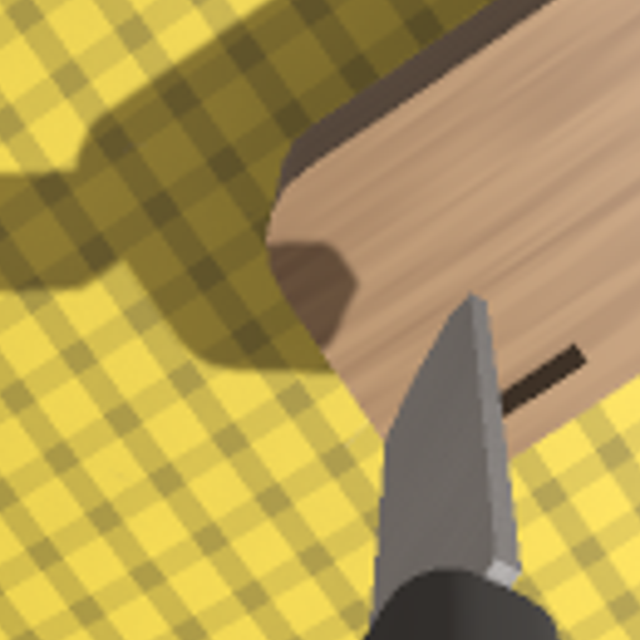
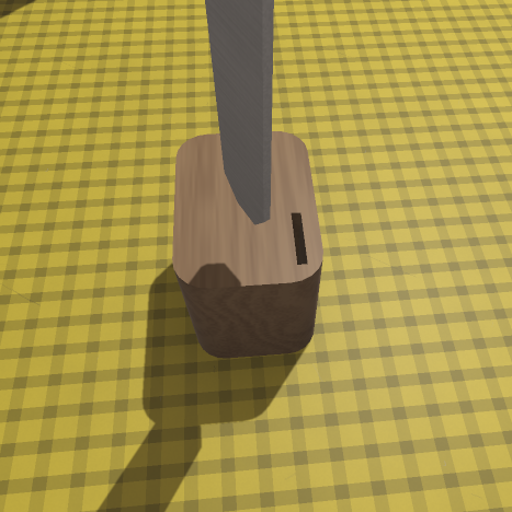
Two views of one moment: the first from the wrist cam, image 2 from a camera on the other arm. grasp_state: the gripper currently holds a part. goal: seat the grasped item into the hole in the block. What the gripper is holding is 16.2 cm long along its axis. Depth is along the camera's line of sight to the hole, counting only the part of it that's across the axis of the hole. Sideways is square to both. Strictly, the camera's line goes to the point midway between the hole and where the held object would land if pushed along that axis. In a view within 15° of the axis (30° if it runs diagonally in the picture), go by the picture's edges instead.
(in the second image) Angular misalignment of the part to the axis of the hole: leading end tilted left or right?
left

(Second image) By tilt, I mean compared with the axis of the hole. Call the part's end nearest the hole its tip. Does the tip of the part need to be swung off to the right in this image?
Yes.

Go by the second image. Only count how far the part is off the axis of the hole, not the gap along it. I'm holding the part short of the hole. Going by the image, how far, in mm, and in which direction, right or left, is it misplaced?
15.8 mm, left

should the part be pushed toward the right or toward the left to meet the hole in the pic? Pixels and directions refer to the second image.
toward the right

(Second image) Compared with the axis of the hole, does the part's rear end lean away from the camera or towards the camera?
towards

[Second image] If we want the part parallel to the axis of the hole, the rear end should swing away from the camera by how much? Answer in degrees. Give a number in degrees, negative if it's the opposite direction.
5

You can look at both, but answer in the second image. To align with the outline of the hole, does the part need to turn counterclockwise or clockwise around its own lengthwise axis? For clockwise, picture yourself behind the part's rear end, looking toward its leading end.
clockwise

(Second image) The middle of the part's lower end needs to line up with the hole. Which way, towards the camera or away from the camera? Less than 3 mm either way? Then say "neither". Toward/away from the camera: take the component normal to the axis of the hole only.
away

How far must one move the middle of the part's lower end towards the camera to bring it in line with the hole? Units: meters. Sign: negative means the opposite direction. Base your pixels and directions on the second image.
-0.0046
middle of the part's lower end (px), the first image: [434, 350]
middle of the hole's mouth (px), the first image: [512, 398]
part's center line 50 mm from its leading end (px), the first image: [437, 529]
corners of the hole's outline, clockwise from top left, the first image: [437, 432], [575, 342], [587, 362], [450, 451]
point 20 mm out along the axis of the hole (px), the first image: [532, 445]
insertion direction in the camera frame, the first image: [0.15, -0.04, 0.99]
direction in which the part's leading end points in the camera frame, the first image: [0.21, -0.11, 0.97]
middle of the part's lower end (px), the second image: [247, 213]
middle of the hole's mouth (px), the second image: [299, 237]
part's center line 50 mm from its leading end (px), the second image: [239, 52]
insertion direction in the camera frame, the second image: [-0.02, 0.48, 0.88]
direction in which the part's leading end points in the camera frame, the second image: [-0.05, 0.40, 0.91]
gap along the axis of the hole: 0.0170 m
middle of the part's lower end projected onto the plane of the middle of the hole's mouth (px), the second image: [251, 249]
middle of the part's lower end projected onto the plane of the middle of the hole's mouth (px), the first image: [425, 317]
